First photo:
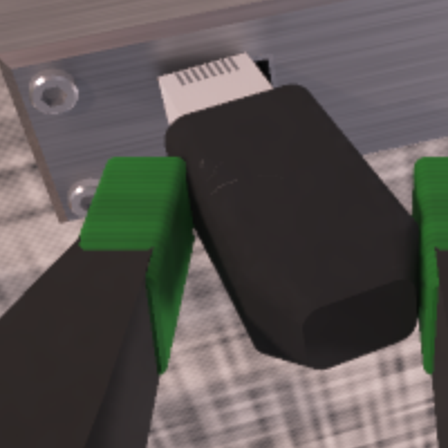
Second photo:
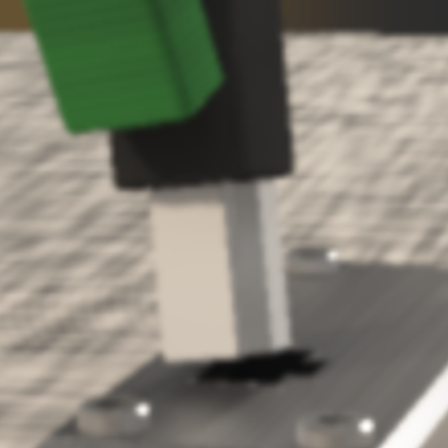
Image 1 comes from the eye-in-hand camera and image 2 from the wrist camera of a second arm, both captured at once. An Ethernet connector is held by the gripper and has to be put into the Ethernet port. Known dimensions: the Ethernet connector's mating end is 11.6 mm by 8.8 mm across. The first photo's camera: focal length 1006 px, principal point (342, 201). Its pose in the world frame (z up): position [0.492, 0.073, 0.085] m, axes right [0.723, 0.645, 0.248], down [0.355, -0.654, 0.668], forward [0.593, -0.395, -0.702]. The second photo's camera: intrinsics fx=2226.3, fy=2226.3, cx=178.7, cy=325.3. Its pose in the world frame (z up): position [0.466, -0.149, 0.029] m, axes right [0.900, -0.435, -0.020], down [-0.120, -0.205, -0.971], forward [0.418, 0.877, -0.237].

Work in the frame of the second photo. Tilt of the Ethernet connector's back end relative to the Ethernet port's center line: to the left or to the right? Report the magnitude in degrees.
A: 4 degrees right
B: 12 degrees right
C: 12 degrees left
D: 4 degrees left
D

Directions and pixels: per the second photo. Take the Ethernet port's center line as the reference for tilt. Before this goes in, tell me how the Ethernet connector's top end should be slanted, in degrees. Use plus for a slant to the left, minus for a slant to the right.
-4°

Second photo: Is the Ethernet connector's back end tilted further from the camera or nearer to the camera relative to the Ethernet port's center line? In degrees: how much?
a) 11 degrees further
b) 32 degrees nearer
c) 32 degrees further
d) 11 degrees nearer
a

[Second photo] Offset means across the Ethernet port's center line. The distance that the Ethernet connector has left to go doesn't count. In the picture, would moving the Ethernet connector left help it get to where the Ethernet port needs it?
No

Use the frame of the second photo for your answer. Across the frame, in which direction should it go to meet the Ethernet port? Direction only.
right

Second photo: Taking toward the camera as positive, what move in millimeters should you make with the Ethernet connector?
-1.6 mm

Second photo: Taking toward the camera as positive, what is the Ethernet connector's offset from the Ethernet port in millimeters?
1.6 mm

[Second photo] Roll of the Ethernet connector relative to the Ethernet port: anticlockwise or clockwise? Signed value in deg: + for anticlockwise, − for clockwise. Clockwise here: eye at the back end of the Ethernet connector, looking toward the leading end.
-1

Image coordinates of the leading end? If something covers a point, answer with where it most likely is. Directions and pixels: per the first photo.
(206, 86)

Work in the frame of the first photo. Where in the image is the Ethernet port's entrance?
(225, 90)

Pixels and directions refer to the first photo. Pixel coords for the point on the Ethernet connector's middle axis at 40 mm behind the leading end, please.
(323, 265)

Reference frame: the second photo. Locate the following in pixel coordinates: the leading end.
(222, 354)

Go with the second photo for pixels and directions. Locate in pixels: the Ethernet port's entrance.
(256, 365)

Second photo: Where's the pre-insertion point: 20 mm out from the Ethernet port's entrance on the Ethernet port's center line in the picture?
(253, 141)

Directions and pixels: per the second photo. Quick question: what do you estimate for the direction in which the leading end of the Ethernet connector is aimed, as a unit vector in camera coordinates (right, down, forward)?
[0.09, 0.99, 0.04]

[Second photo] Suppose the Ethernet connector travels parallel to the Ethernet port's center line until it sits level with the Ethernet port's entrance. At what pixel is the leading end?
(223, 370)

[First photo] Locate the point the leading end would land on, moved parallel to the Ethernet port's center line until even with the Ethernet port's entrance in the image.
(204, 80)

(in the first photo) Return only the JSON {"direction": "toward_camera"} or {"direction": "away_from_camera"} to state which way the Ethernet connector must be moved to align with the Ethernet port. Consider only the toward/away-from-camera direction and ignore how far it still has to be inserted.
{"direction": "away_from_camera"}
